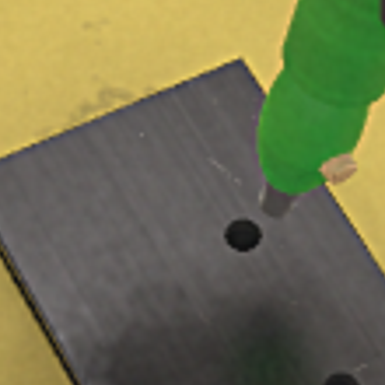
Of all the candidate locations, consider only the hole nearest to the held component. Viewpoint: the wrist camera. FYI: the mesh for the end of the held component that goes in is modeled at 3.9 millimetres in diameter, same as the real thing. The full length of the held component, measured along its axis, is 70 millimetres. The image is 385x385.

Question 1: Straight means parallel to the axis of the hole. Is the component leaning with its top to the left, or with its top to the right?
Top to the right
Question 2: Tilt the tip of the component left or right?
Right
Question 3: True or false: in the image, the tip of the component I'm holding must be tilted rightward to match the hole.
True
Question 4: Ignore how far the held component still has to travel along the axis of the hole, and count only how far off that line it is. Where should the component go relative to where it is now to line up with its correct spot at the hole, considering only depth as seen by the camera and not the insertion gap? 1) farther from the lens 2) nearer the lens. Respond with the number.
1
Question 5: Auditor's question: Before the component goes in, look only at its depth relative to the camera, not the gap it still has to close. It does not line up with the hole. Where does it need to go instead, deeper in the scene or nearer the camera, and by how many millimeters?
Deeper in the scene, 3 mm
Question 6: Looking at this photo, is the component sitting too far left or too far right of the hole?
It's sitting too far right.
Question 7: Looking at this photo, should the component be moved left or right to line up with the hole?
It should be moved left.
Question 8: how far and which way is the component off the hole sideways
3 mm right
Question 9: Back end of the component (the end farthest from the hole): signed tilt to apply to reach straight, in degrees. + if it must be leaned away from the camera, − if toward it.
-5°
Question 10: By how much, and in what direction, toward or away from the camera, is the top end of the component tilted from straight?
5° away from the camera
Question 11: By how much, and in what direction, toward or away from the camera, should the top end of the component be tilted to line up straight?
5° toward the camera
